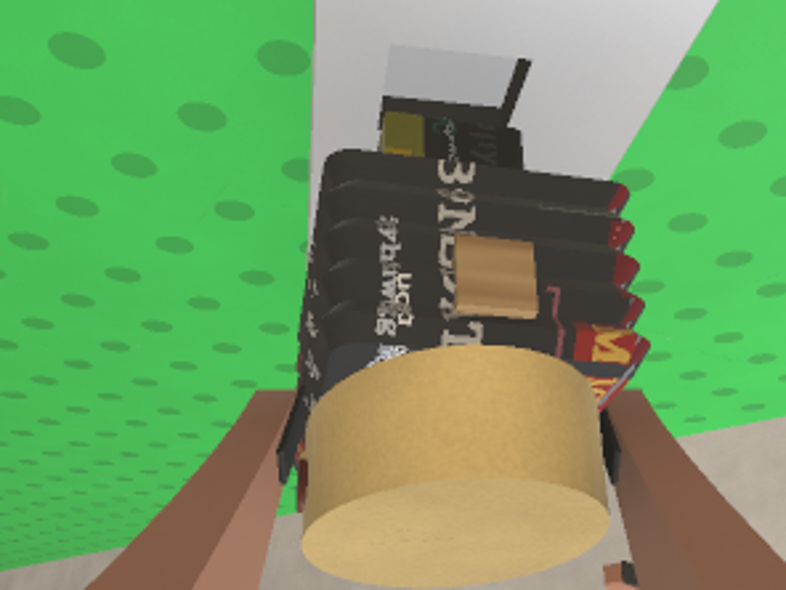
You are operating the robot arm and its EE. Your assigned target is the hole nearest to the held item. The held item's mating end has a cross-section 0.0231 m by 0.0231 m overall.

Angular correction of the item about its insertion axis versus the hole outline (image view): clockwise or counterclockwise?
counterclockwise
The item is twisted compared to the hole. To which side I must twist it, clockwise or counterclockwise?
Counterclockwise
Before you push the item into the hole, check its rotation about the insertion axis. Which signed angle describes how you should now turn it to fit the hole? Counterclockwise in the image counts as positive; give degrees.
+4°
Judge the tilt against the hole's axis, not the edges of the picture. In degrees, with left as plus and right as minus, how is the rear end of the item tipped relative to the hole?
-2°
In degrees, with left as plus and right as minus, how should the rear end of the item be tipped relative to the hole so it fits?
+2°
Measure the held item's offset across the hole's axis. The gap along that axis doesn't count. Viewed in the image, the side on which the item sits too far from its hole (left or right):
Left
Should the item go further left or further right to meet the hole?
right
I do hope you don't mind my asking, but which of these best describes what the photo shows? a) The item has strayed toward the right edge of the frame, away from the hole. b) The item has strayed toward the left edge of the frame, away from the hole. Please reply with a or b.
b
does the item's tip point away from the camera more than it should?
yes
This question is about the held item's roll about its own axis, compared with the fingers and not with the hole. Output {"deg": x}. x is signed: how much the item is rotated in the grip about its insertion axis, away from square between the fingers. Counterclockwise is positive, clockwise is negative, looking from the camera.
{"deg": -13}
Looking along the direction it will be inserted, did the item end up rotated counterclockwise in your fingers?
No
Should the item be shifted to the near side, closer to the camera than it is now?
Yes
